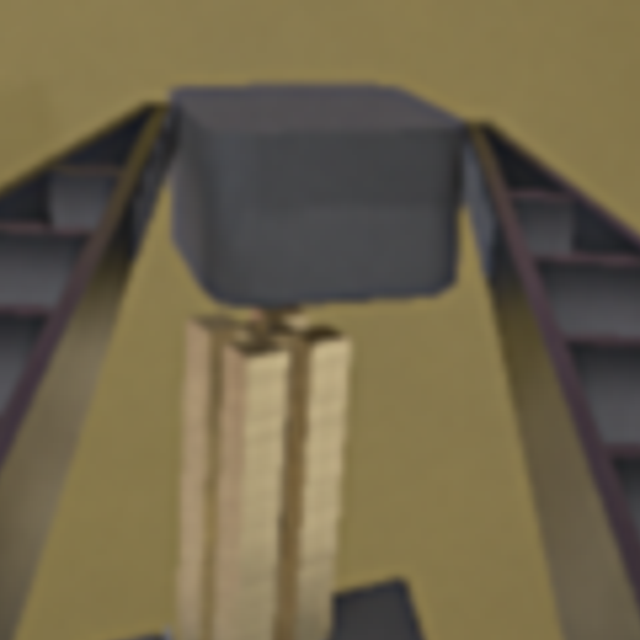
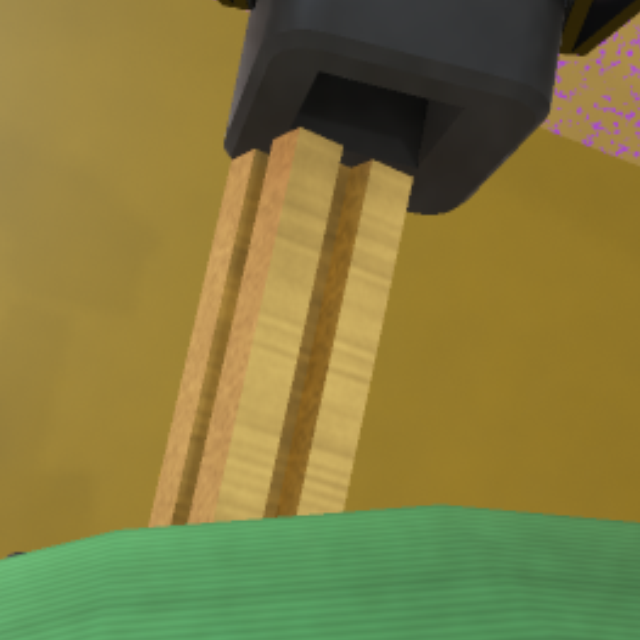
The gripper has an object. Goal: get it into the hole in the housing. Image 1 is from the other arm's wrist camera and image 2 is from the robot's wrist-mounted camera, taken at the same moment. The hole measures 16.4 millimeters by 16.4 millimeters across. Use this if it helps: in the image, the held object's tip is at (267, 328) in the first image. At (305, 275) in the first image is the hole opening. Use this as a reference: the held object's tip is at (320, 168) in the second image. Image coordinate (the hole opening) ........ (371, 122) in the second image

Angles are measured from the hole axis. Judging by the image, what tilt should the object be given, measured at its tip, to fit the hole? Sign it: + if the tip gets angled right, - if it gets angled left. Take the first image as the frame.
-2°
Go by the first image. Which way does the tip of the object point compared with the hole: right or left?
Right
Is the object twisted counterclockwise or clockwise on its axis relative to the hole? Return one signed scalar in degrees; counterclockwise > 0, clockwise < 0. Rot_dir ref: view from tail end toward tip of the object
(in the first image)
-20
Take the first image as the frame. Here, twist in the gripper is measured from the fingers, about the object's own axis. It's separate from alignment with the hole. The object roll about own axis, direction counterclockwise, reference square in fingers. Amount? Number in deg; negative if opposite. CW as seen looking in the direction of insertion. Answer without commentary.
-26
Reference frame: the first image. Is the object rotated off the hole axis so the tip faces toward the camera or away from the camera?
toward
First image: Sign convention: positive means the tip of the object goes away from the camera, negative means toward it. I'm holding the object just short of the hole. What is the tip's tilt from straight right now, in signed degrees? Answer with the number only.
-3
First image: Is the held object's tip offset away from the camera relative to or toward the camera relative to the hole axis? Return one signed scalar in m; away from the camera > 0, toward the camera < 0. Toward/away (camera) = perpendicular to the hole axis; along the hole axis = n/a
-0.0009
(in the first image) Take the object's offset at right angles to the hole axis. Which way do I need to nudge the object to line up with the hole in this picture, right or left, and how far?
Right, 4.7 mm
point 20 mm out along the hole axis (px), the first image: (303, 422)
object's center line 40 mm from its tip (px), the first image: (254, 598)
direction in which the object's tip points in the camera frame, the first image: [0.07, -0.94, -0.32]
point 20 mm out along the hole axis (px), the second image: (341, 288)
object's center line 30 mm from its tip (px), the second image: (263, 426)
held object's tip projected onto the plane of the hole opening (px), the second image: (330, 113)
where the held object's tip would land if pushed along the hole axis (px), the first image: (268, 277)
